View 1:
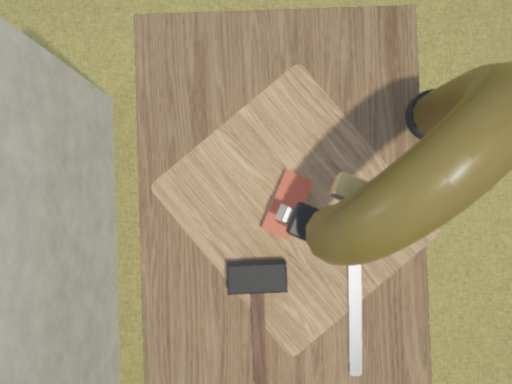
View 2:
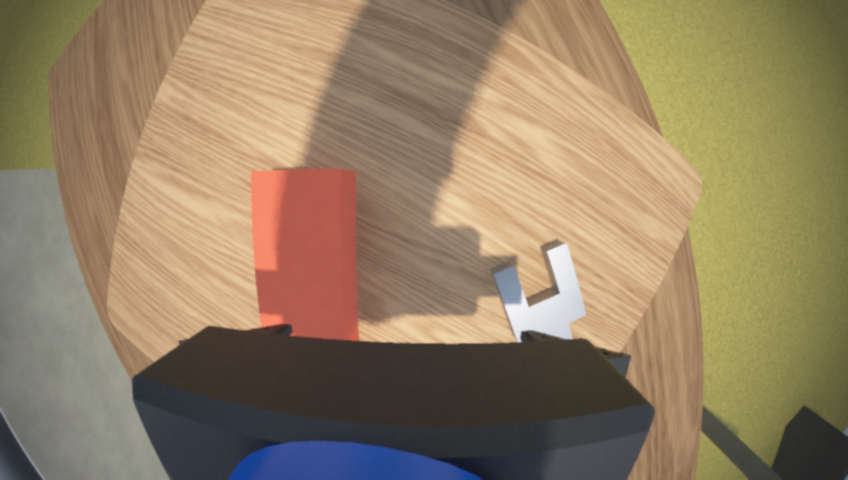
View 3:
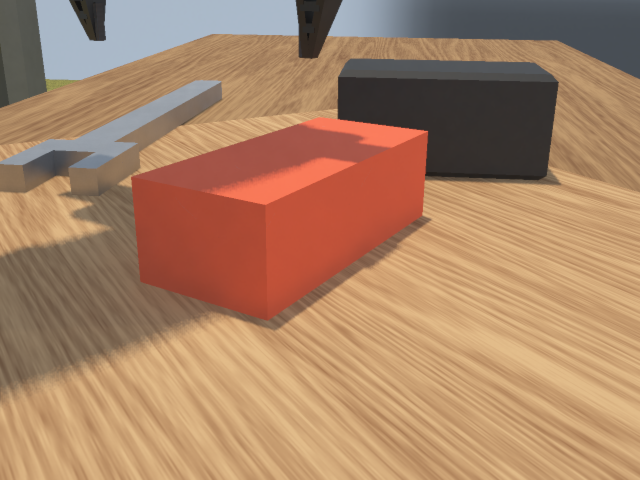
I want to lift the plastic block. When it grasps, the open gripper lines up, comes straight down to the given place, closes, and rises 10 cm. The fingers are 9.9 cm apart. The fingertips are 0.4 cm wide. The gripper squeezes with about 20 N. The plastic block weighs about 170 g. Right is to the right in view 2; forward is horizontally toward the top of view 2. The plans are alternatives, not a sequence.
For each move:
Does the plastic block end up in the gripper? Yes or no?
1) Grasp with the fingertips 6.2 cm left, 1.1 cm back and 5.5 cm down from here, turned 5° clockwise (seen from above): Yes
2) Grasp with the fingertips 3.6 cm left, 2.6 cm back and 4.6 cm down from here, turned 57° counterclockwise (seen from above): No
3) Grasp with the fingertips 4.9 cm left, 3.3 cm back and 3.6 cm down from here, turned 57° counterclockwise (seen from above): No
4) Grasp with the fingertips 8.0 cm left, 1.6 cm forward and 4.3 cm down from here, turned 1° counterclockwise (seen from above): Yes
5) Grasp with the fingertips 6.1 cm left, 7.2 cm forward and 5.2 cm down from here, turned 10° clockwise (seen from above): No
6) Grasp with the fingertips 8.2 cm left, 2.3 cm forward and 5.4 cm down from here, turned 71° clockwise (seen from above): No
